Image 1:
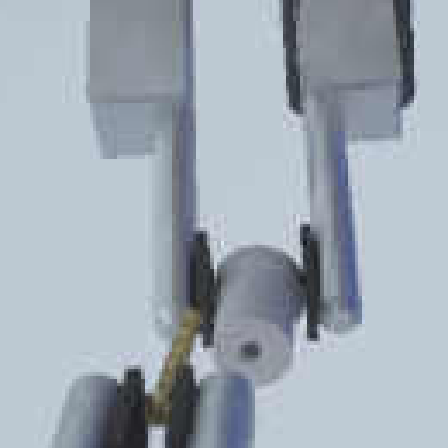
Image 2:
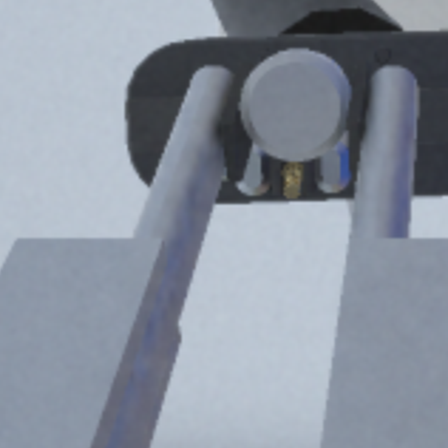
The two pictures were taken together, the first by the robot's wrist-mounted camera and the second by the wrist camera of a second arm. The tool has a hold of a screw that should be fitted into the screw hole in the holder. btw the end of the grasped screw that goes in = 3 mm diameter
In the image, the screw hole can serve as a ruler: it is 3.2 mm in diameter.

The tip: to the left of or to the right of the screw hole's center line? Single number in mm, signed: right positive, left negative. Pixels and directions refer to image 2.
-5
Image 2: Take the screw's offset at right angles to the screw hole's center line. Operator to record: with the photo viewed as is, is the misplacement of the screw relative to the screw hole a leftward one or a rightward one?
Leftward
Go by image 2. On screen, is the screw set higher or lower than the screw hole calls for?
lower
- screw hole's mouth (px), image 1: (252,353)
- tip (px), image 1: (191,317)
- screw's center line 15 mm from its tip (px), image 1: (172,375)
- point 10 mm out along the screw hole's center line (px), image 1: (249,387)
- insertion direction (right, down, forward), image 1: [-0.03, -0.54, 0.84]
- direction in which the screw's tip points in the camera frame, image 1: [0.05, -0.54, 0.84]
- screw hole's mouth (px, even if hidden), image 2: (308,91)
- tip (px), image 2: (292,191)
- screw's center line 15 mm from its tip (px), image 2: (293,178)
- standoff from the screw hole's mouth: 24 mm
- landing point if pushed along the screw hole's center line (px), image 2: (278,218)
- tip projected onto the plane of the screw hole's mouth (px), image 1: (205,237)
